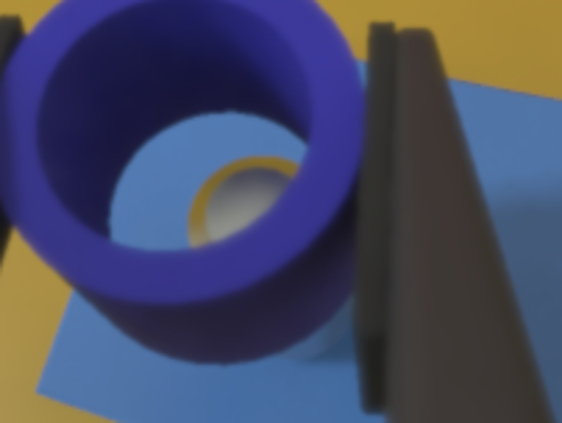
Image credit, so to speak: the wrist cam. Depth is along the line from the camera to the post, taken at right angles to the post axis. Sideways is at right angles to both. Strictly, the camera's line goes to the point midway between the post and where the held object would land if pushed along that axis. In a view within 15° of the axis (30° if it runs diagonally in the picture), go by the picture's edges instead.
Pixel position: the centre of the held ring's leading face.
[220, 214]

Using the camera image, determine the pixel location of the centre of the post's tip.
[257, 214]

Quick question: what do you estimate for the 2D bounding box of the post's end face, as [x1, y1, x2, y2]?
[205, 167, 308, 263]

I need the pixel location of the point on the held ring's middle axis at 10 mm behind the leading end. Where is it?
[197, 169]

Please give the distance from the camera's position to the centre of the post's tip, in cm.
8.6 cm

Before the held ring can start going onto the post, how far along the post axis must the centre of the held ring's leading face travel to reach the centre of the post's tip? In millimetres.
0.2 mm

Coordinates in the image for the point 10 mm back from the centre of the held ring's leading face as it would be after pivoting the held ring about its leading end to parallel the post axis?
[197, 170]

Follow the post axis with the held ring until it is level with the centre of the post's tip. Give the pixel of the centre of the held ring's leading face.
[220, 215]

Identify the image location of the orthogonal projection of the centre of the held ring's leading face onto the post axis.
[256, 214]

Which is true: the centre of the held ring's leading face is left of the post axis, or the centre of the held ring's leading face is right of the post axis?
Left

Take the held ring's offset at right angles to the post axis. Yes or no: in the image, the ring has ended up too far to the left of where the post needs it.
Yes

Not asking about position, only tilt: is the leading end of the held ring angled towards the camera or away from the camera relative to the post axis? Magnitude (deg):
0.0°

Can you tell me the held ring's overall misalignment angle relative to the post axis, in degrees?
0.1
